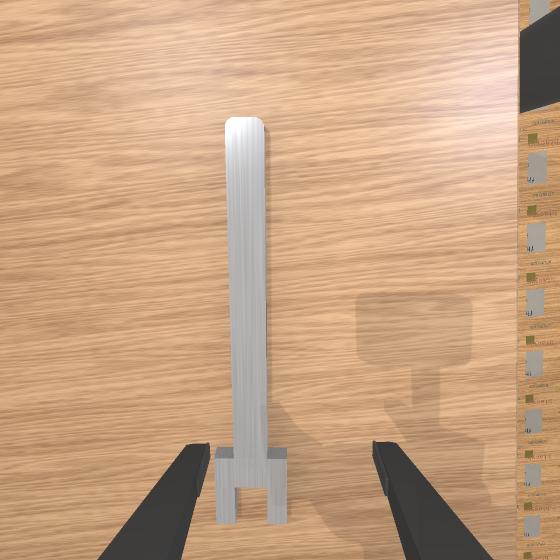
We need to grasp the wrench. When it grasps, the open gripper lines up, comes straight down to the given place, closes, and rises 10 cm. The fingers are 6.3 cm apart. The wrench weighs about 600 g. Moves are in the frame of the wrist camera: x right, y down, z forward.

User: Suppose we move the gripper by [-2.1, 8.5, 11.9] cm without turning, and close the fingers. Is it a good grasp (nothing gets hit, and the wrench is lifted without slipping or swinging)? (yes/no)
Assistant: no

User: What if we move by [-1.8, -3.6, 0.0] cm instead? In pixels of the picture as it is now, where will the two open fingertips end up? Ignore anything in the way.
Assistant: [165, 357] and [326, 355]

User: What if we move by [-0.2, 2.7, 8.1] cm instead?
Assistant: [229, 441] and [339, 440]

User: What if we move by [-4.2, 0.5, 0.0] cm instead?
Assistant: [103, 463] and [265, 462]

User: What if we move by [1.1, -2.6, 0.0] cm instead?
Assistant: [238, 383] and [401, 381]

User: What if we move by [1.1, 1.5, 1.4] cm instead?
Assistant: [242, 472] and [392, 471]

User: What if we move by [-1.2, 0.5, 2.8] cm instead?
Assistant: [193, 436] and [332, 434]

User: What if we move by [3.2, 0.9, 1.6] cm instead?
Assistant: [290, 455] and [439, 453]

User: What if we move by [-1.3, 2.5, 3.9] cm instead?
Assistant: [196, 469] and [327, 468]
